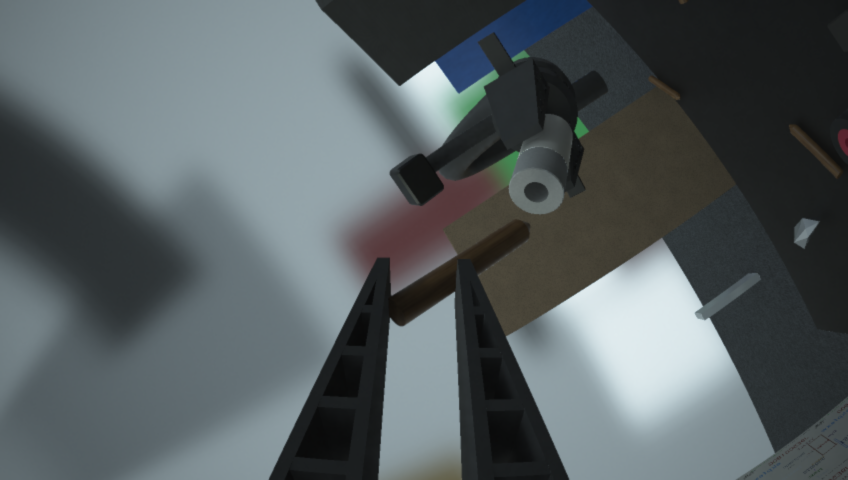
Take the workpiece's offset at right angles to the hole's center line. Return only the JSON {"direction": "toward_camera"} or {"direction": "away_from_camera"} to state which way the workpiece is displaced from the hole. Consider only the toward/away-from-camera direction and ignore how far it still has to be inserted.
{"direction": "away_from_camera"}

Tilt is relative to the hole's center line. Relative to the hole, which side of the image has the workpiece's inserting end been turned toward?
Right

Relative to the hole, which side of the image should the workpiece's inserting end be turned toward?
Left

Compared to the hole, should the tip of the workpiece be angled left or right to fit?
Left.

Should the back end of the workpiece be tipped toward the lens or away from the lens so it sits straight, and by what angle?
Away from the lens, 3.4°
